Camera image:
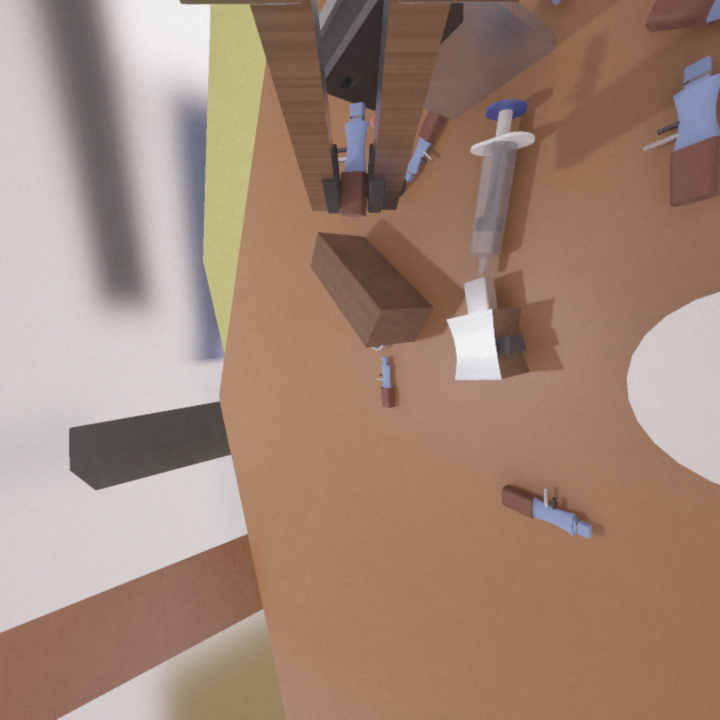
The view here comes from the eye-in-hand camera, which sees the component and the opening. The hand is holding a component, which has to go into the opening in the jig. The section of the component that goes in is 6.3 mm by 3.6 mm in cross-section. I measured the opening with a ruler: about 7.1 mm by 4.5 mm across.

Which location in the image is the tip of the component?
[357, 104]

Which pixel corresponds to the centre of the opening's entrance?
[348, 83]

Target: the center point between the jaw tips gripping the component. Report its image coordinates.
[354, 196]

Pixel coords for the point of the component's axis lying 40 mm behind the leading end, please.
[353, 205]

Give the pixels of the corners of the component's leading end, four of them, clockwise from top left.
[349, 104], [362, 101], [366, 105], [353, 107]

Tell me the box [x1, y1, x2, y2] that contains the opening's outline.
[339, 76, 356, 90]

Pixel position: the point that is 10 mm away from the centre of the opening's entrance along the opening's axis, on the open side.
[349, 108]

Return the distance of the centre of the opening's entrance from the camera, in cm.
18.8 cm

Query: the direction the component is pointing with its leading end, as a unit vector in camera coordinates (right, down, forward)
[0.06, -0.95, -0.30]

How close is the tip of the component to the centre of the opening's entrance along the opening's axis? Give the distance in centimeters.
1.2 cm

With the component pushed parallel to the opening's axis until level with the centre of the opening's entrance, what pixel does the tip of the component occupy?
[356, 74]

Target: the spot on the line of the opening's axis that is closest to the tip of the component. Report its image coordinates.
[349, 112]

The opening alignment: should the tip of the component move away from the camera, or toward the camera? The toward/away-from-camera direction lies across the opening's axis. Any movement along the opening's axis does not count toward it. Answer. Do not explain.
Away

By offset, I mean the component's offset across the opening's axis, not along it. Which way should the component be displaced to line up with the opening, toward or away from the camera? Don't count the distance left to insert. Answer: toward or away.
away

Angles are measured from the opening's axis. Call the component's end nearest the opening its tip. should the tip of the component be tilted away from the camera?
yes

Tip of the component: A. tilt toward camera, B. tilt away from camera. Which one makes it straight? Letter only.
B

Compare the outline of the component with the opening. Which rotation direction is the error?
Clockwise

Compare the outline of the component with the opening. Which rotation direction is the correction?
Counterclockwise

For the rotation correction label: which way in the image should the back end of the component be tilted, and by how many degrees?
Right, 7°

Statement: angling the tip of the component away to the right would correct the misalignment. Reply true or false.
false

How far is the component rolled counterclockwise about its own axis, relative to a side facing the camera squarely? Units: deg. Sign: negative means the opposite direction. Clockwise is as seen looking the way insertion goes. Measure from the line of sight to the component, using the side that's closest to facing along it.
28

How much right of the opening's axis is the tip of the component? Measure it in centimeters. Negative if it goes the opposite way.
0.4

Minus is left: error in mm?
4 mm

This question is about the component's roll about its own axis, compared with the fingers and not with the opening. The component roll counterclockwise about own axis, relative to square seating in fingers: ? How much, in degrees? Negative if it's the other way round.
27

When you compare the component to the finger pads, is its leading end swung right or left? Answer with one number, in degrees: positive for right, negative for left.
4
